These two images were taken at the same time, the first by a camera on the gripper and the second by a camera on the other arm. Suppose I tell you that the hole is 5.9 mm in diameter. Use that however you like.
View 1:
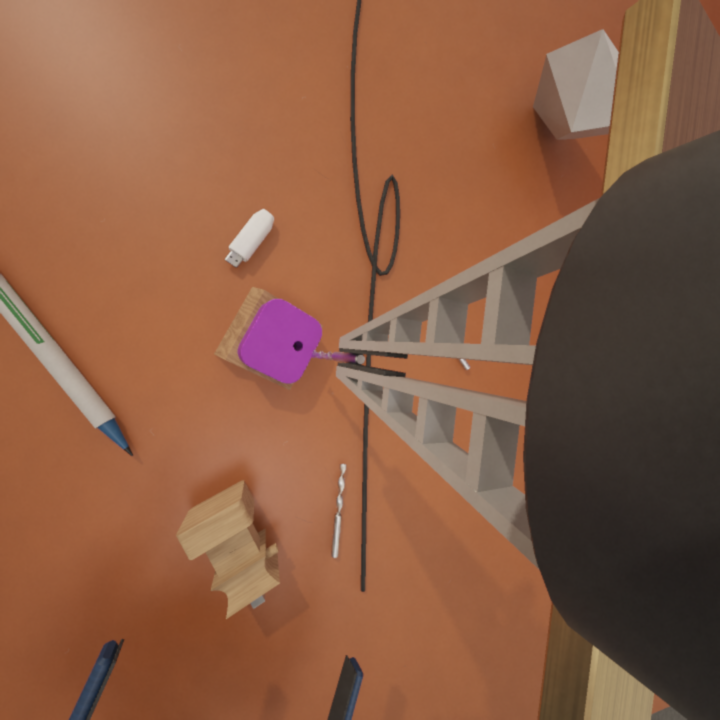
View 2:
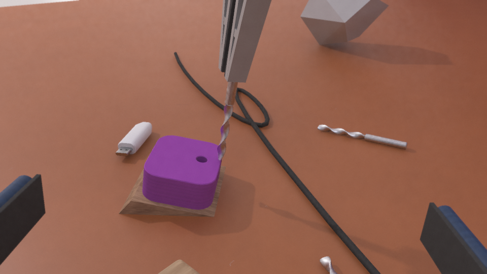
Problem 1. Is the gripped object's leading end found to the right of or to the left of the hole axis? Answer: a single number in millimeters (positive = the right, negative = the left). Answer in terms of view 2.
+9.3
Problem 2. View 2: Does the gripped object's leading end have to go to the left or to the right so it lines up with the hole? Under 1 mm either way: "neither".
left
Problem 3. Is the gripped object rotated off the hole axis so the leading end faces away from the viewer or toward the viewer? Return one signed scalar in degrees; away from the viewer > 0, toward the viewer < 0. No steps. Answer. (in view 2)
0
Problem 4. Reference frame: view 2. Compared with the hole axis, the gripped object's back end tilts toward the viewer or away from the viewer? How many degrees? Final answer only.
0 degrees
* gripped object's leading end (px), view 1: [313, 353]
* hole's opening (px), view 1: [298, 346]
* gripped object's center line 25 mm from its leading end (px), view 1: [330, 355]
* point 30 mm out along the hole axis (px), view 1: [316, 347]
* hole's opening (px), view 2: [201, 159]
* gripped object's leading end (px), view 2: [220, 157]
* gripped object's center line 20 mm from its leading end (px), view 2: [225, 124]
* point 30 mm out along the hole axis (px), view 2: [209, 108]
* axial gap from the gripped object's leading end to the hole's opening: 2.8 mm
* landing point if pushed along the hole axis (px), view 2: [219, 162]
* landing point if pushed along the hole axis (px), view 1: [312, 353]
